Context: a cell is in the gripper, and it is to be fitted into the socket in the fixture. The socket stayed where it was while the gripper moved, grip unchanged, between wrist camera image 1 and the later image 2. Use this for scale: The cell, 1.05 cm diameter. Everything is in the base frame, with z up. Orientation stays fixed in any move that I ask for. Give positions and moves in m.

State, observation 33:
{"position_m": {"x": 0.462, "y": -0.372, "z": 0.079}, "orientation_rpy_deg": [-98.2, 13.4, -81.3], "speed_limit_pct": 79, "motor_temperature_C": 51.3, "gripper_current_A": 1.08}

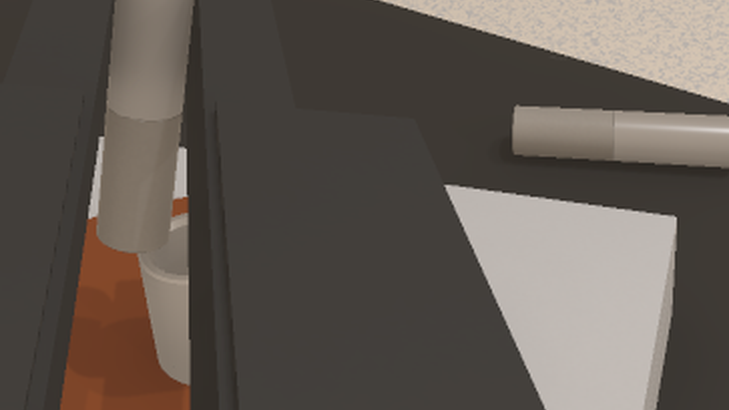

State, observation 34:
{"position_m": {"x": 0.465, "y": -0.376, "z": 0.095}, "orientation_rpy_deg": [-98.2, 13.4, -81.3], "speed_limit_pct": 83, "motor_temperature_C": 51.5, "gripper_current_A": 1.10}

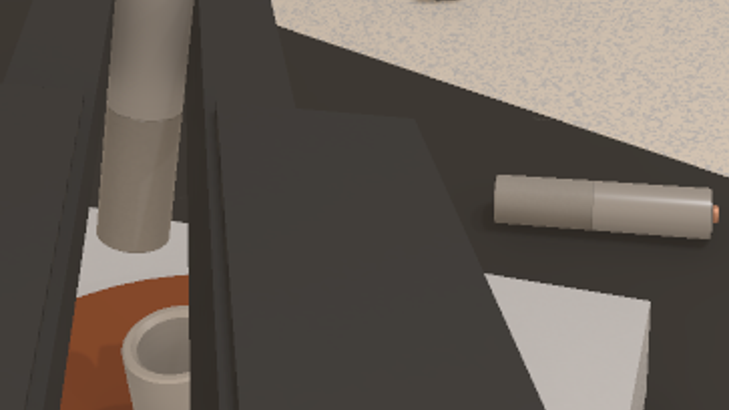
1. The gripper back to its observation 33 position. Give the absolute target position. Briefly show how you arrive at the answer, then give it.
Now at {"x": 0.465, "y": -0.376, "z": 0.095}
Move by {"x": -0.003, "y": 0.004, "z": -0.016}
x: 0.465 - 0.003 = 0.462
y: -0.376 + 0.004 = -0.372
z: 0.095 - 0.016 = 0.079
Answer: {"x": 0.462, "y": -0.372, "z": 0.079}
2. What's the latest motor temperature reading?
51.5 C
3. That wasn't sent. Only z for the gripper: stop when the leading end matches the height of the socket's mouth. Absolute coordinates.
{"x": 0.465, "y": -0.376, "z": 0.076}
